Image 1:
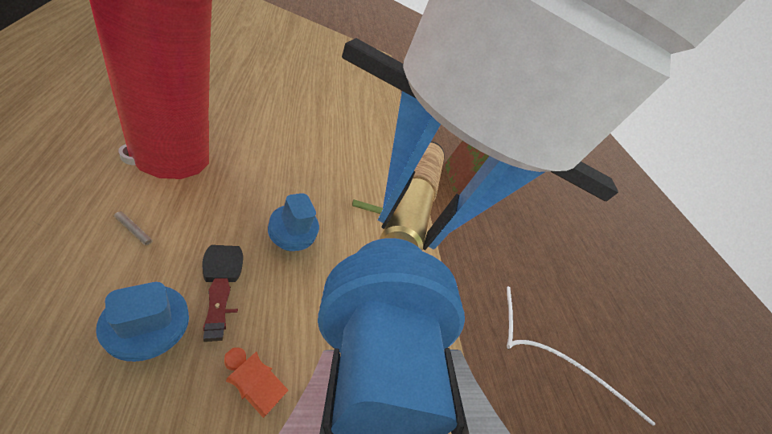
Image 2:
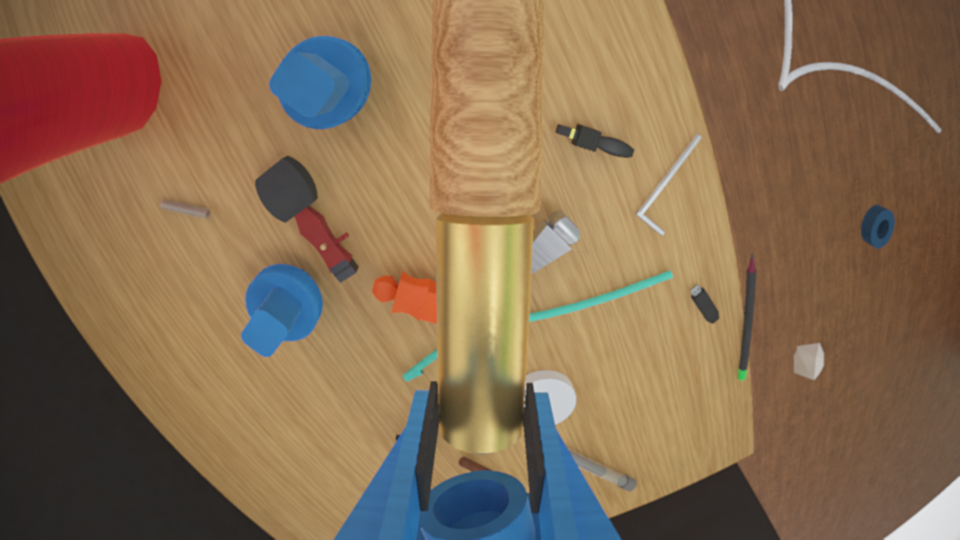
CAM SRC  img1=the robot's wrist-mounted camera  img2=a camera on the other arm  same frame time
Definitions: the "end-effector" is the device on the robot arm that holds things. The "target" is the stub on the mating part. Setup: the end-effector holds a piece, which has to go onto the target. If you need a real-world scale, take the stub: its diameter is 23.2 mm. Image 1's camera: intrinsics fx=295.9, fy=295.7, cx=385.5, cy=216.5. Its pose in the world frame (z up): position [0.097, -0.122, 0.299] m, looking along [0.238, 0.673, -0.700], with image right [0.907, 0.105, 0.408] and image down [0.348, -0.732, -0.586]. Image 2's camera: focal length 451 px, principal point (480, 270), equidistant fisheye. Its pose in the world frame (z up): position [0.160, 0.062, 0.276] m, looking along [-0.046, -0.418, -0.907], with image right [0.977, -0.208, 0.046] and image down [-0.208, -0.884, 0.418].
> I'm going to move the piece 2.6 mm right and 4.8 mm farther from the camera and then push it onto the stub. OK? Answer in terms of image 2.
Not yet. Tilt the piece's tail end 13° left and 4° farther from the camera, pivoting on its leading end. Then make that move, and guide it straight on.
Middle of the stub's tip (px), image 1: (400, 246)
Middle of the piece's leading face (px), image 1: (389, 267)
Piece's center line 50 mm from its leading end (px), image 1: (392, 383)
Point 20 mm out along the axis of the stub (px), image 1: (391, 272)
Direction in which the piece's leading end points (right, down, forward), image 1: [-0.01, -0.56, 0.83]
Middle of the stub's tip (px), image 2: (481, 434)
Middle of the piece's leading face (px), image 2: (471, 502)
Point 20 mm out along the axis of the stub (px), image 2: (480, 486)
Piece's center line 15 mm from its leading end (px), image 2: (481, 536)
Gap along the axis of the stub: 22.8 mm
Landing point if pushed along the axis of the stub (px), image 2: (471, 443)
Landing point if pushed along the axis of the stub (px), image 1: (399, 238)

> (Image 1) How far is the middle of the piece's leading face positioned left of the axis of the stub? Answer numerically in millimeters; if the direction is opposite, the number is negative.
+1.6

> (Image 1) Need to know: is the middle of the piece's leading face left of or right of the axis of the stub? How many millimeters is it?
Left, 1.6 mm

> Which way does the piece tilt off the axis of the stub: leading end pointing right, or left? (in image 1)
Left

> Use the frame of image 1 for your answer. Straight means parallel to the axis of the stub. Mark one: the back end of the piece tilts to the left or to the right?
right
